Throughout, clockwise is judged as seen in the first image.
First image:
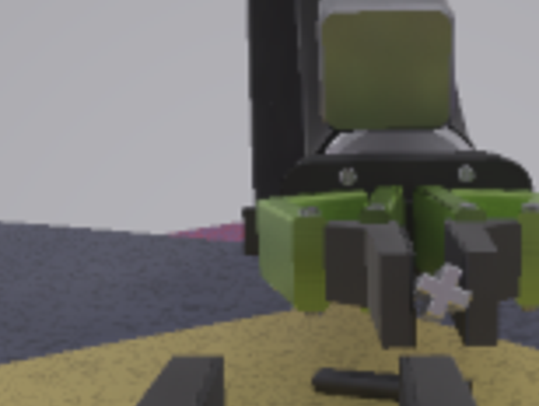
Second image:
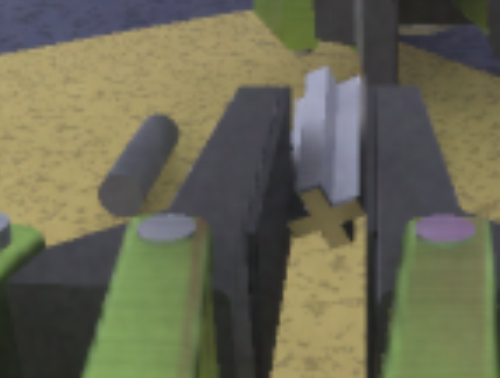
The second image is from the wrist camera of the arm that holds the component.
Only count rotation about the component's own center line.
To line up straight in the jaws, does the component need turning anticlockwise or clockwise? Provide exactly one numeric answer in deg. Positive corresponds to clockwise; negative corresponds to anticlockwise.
-24

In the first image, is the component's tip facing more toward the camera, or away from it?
toward

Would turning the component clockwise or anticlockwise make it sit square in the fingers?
anticlockwise
